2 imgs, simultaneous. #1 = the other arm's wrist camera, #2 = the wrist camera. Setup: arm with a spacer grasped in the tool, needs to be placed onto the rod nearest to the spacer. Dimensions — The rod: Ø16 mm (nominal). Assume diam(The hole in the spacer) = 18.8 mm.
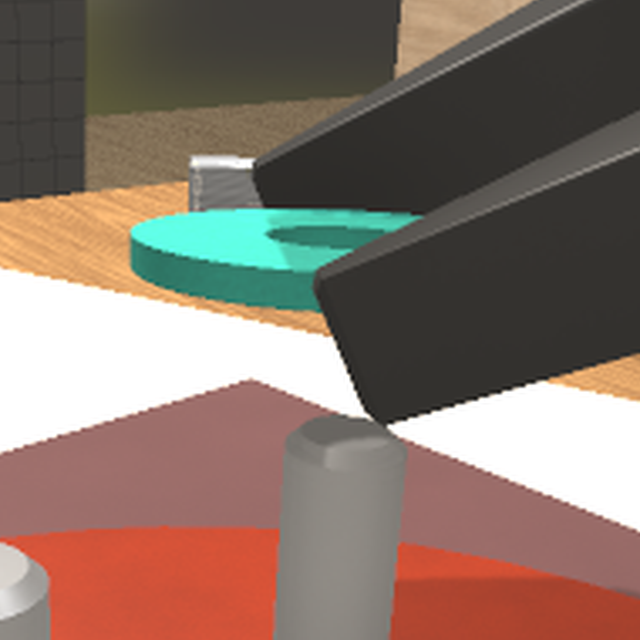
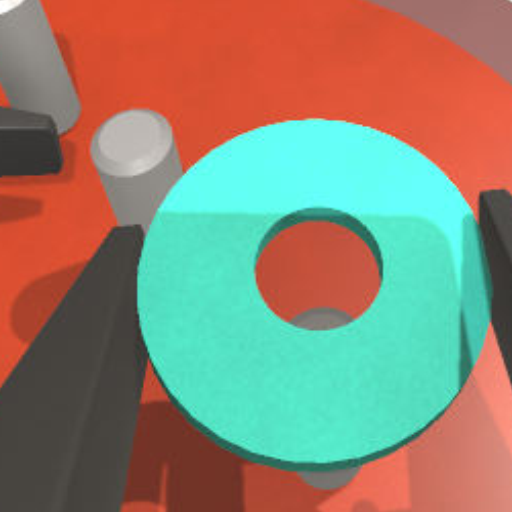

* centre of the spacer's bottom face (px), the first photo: (339, 272)
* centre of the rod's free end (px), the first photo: (347, 431)
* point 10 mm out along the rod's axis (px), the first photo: (352, 358)
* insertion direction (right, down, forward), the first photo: [-0.05, 0.91, 0.41]
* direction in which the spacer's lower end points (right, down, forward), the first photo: [-0.04, 0.95, 0.31]
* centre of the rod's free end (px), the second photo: (321, 349)
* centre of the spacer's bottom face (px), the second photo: (317, 278)
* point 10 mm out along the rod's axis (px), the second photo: (319, 325)
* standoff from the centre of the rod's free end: 21.1 mm
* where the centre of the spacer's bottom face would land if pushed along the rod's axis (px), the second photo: (321, 334)
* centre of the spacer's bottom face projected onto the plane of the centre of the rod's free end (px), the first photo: (328, 431)
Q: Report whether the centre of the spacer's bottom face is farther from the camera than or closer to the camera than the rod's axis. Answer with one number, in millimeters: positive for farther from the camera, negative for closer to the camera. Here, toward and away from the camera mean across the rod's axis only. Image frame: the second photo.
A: 2.4
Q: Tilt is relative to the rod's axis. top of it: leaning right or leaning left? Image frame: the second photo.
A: right
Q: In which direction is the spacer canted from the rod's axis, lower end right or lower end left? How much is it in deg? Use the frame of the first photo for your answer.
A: 1° right
